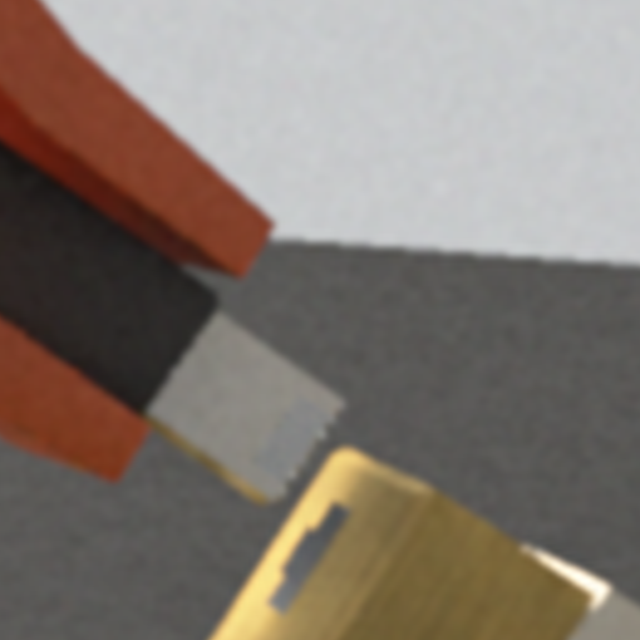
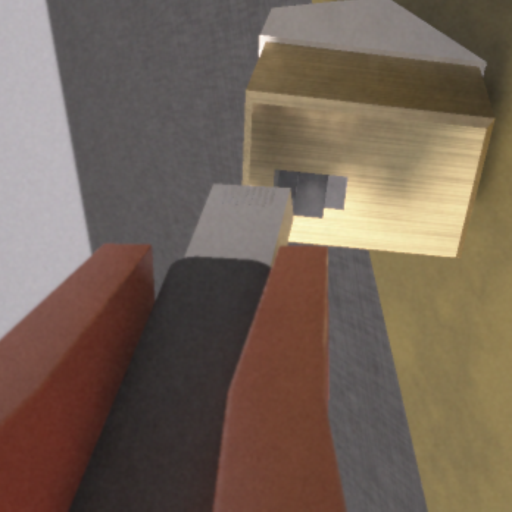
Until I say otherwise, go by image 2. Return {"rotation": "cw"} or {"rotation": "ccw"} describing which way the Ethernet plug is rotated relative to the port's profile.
{"rotation": "ccw"}
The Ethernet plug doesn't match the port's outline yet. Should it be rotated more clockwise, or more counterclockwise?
It should be rotated more clockwise.
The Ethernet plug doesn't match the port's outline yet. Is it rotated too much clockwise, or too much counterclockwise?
It's rotated too much counterclockwise.
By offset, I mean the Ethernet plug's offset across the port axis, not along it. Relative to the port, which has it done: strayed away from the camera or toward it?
toward
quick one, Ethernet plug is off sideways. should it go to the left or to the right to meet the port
to the right
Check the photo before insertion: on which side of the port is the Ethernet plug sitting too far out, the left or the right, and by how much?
The left, 8 mm
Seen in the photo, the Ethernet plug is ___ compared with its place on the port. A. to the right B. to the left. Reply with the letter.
B
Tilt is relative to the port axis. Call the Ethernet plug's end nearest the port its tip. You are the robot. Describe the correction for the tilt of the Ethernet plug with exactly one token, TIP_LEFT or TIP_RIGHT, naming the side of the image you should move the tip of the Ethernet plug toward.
TIP_LEFT
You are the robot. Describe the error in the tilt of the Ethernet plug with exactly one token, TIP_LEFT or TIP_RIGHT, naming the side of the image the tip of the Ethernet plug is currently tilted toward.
TIP_RIGHT
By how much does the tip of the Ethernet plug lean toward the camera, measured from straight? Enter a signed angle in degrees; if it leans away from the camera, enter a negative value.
9°
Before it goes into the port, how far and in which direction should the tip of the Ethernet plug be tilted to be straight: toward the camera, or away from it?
9° away from the camera
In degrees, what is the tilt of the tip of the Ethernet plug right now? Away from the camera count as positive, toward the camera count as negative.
-9°
